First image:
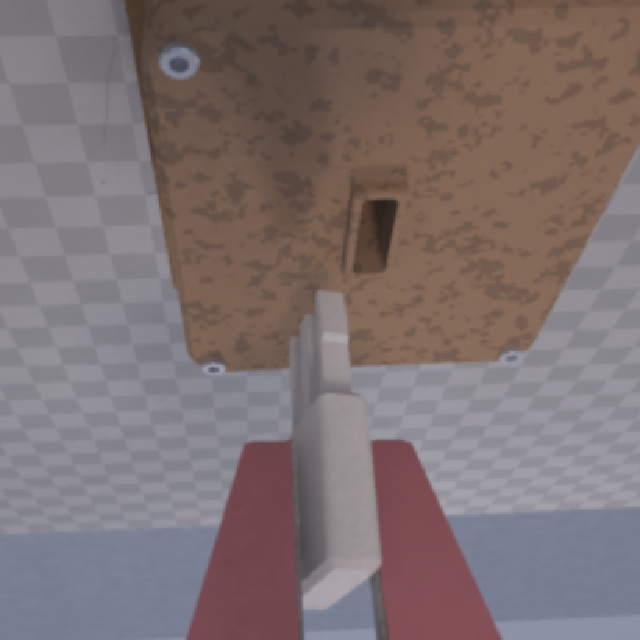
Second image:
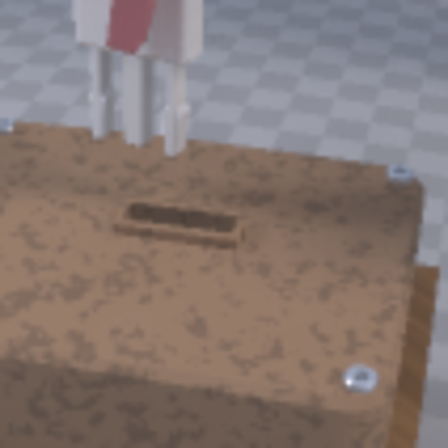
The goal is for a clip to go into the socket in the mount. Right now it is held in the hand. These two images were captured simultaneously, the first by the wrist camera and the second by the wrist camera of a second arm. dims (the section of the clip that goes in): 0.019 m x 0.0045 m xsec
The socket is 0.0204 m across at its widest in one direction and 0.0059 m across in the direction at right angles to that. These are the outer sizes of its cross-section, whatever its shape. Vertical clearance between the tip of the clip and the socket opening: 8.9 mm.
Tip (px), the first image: (315, 319)
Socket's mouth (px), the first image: (374, 238)
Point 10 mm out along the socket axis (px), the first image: (382, 288)
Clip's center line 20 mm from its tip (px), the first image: (321, 431)
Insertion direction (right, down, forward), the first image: [-0.05, -0.76, 0.65]
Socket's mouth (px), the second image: (180, 217)
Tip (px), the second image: (139, 141)
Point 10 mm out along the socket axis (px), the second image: (180, 169)
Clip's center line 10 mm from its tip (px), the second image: (138, 92)
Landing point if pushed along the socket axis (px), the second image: (139, 182)
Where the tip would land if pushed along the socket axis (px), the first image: (311, 276)

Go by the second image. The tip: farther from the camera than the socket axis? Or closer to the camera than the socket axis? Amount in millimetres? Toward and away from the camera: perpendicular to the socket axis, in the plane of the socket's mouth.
12 mm farther

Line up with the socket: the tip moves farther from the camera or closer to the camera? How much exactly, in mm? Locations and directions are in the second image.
12 mm closer

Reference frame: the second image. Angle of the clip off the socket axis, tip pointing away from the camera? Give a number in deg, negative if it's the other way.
-2

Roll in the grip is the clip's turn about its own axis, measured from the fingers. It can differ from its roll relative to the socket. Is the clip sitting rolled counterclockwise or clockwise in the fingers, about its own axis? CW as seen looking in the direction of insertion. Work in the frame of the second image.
Clockwise

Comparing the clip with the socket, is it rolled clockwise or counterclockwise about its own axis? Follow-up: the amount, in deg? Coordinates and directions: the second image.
15 deg clockwise

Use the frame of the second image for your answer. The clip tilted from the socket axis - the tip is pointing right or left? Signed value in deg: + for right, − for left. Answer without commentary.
-1

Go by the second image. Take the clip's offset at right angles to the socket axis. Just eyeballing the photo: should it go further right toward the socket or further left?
It should go further right.

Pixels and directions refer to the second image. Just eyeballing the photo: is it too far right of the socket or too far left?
It's too far left.
